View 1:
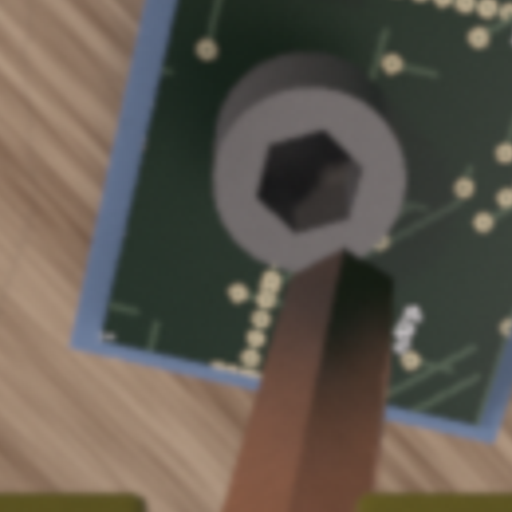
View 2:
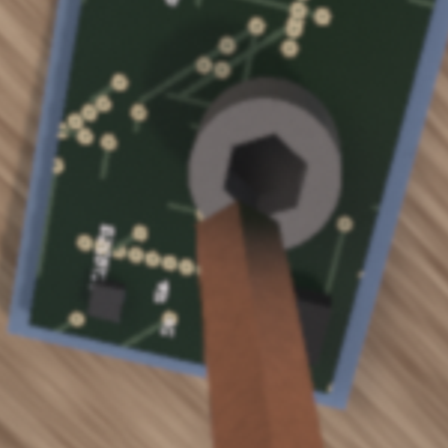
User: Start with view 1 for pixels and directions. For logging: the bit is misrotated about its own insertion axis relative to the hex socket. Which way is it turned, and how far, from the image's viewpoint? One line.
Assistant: counterclockwise 14 degrees

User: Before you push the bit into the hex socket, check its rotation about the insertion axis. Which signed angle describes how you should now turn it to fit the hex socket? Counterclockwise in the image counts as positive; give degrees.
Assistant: -14°

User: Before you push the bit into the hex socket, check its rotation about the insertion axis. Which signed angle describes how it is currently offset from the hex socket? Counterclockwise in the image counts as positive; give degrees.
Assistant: +14°

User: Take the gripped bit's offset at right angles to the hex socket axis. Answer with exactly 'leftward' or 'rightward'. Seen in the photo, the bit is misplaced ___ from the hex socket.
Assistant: rightward

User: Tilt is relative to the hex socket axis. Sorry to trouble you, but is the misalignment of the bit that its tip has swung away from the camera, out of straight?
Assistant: Yes

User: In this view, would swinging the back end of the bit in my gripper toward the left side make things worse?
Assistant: Yes

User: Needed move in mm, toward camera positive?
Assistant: 0.7 mm
